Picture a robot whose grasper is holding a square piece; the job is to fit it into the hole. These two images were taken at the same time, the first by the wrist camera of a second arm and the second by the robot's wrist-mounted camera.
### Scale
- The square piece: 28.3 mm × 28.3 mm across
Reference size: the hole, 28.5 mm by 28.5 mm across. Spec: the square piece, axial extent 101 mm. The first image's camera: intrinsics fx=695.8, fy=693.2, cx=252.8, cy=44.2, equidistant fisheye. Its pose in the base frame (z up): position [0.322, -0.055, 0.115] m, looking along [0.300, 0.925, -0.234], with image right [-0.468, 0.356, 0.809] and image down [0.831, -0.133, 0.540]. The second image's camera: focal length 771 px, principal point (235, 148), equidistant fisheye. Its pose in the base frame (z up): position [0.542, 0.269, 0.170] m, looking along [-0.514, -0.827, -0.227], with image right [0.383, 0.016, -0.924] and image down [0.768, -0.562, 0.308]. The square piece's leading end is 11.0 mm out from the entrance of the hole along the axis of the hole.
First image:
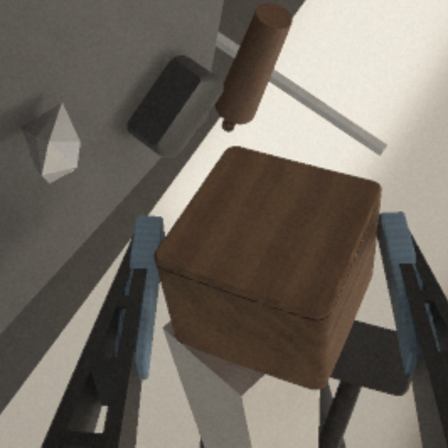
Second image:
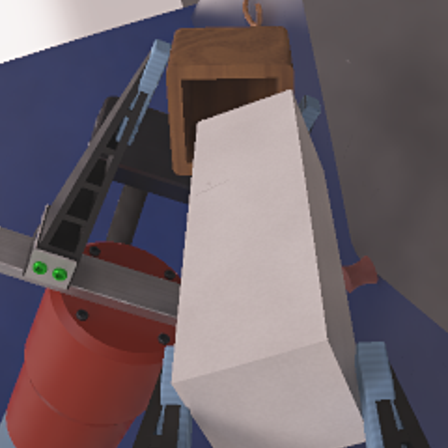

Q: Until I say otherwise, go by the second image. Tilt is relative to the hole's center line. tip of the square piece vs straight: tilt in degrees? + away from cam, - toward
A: +2°
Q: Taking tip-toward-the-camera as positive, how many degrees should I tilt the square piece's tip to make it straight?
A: 2 degrees
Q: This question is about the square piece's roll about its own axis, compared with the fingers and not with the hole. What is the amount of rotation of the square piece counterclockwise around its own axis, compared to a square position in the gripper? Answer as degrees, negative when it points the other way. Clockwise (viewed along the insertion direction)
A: 20
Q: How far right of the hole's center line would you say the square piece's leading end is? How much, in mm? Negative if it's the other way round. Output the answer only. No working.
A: 8.9
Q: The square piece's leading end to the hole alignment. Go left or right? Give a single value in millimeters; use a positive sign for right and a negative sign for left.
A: -8.9
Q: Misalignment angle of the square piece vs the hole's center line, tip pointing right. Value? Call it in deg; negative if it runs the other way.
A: 0
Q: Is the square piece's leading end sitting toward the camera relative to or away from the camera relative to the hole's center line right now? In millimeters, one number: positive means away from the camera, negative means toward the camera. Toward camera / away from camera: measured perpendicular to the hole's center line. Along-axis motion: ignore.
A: 2.6
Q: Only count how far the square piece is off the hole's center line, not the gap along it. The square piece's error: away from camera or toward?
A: Away from the camera.
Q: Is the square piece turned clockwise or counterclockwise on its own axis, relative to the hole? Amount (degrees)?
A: counterclockwise, 20°
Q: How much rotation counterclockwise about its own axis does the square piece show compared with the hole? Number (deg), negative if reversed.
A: 20
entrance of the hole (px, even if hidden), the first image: (276, 304)
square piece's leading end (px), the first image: (241, 325)
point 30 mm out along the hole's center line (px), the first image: (280, 364)
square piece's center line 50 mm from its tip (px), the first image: (254, 404)
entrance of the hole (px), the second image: (231, 121)
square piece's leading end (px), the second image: (261, 147)
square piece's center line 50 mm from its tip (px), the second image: (267, 248)
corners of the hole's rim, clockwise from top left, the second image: (181, 79), (279, 77), (278, 161), (186, 163)
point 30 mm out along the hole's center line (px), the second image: (229, 175)
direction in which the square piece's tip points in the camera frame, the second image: [0.00, -0.47, 0.88]
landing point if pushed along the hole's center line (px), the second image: (261, 129)
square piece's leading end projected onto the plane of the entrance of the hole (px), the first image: (238, 301)
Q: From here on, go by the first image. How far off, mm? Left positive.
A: 9.1 mm
